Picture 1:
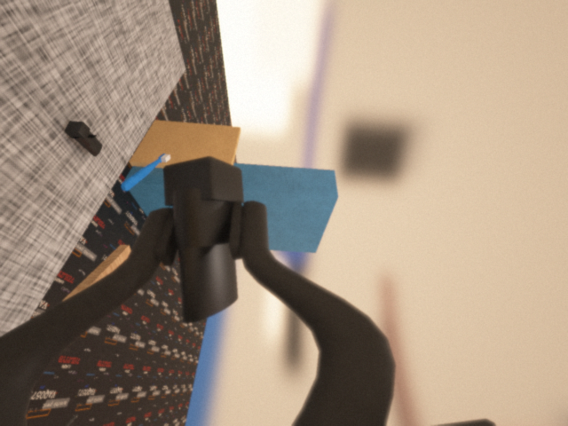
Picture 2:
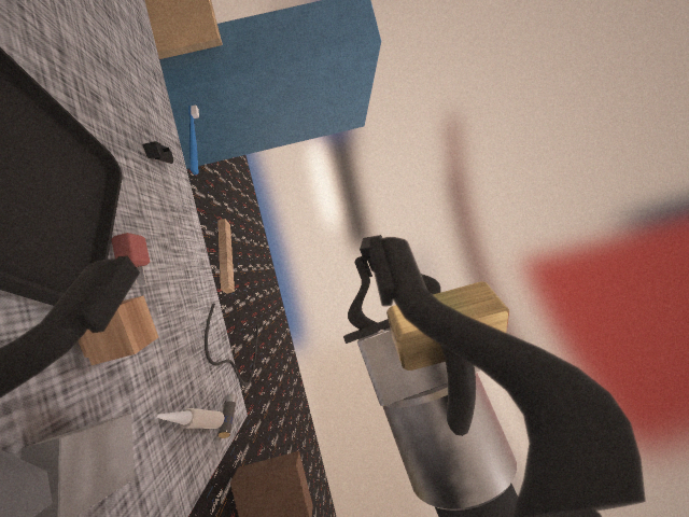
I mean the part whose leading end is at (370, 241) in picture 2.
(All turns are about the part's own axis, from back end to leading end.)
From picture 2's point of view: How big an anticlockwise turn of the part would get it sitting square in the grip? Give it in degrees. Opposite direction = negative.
22

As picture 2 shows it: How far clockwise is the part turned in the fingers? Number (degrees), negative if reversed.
22
